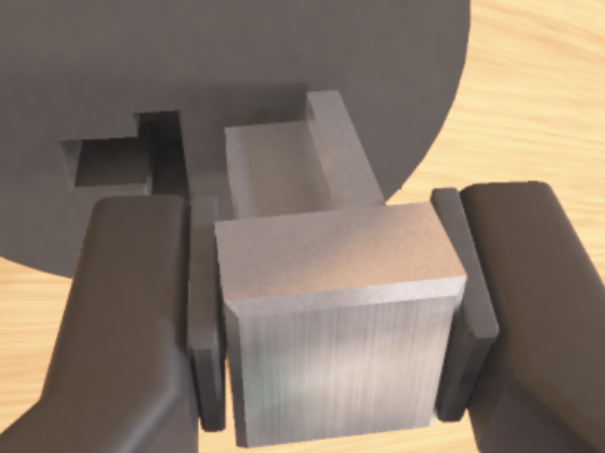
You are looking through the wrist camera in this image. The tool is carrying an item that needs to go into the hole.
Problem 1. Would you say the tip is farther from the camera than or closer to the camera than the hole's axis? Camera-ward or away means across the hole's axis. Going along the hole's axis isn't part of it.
Closer
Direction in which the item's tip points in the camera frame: [-0.12, -0.65, 0.75]
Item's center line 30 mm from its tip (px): x=327, y=316
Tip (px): x=281, y=144

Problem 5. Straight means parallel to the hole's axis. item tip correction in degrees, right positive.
4

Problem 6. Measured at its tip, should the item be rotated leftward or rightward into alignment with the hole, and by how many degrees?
Rightward, 4°

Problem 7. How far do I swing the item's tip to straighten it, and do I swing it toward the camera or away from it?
8°, toward the camera
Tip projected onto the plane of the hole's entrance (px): x=279, y=127
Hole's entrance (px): x=125, y=164
